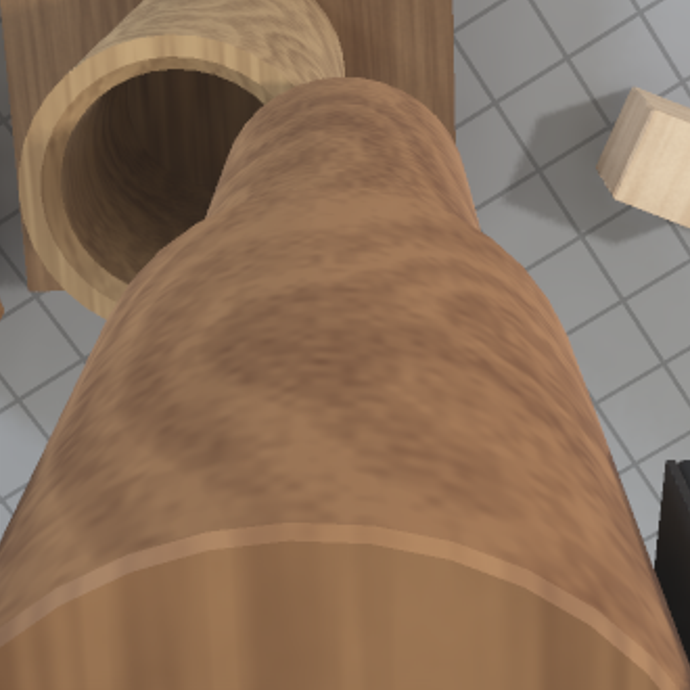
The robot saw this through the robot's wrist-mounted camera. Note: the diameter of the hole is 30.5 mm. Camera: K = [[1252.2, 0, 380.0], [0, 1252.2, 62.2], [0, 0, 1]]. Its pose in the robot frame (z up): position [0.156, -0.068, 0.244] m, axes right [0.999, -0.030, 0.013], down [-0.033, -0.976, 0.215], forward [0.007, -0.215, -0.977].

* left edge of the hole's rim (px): [59, 161]
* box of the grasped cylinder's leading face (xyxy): [222, 77, 466, 310]
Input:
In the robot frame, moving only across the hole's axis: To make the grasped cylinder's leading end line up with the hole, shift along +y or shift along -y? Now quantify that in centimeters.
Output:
0.07 cm -y
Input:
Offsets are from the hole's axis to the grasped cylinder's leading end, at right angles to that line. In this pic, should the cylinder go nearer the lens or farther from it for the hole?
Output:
Farther
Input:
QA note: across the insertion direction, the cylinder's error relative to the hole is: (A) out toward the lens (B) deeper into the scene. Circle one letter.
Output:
A
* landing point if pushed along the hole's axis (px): [345, 180]
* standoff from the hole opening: 0.65 cm
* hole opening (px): [178, 190]
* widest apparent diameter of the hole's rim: 243 px
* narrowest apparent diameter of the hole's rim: 228 px
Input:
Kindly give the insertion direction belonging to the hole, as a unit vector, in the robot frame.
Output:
[0.00, 0.00, -1.00]
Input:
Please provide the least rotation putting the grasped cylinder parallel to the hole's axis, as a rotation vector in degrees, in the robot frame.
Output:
[0, 0, 0]
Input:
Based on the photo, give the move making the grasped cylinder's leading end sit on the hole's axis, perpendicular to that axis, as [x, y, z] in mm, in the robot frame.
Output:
[-21.0, -0.7, 0.0]
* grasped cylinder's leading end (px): [344, 196]
